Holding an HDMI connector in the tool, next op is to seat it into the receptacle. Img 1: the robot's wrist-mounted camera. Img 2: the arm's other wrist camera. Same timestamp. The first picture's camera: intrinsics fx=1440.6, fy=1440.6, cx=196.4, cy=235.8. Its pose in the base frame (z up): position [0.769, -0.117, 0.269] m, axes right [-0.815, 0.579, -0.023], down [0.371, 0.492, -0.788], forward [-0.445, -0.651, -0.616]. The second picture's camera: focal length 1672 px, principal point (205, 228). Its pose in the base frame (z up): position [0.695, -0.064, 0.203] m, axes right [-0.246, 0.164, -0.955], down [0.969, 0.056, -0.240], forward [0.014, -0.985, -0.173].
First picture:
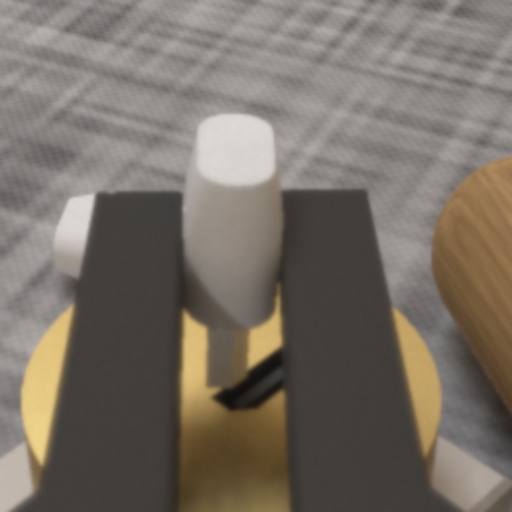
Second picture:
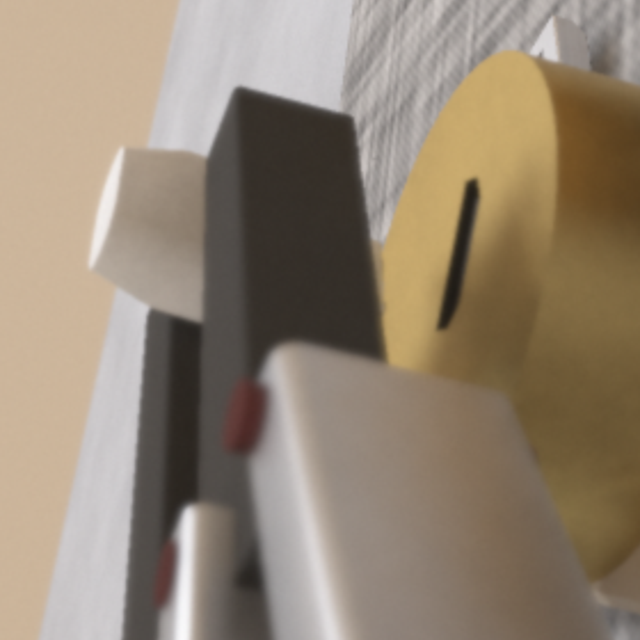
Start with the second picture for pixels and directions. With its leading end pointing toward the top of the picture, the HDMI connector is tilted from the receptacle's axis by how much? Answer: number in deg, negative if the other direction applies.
-4
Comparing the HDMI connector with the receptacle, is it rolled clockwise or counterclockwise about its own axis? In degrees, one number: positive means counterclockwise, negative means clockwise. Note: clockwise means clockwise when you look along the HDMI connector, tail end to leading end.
44
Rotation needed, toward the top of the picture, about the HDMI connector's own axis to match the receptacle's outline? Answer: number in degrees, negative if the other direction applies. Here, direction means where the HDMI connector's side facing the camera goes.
-44
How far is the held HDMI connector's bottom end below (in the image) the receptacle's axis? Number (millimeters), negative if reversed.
5.5
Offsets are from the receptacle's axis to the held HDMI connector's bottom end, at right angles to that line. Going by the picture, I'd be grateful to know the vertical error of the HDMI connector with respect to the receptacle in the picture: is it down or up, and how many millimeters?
Down, 5.5 mm
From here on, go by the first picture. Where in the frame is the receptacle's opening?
(270, 376)
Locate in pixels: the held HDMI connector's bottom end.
(226, 347)
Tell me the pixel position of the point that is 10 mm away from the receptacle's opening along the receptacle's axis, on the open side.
(270, 311)
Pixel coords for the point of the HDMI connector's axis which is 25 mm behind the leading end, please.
(235, 160)
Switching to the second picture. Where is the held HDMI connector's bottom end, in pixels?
(374, 292)
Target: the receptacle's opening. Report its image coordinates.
(460, 252)
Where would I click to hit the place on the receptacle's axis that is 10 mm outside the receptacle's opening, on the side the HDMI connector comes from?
(359, 227)
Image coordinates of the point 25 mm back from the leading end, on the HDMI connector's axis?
(121, 211)
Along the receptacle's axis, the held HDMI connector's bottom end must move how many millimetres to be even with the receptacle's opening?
6.8 mm
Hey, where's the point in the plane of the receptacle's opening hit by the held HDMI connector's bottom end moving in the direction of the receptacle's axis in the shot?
(442, 309)
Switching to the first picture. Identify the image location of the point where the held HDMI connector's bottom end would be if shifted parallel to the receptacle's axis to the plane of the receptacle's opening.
(226, 391)
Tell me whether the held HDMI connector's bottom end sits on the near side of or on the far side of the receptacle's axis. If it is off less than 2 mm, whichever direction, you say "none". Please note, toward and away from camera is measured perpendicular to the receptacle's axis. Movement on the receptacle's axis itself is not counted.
near side
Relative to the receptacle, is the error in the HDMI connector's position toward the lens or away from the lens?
Toward the lens
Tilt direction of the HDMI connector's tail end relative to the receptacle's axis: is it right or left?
right
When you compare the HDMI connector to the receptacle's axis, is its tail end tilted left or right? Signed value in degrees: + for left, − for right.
-3
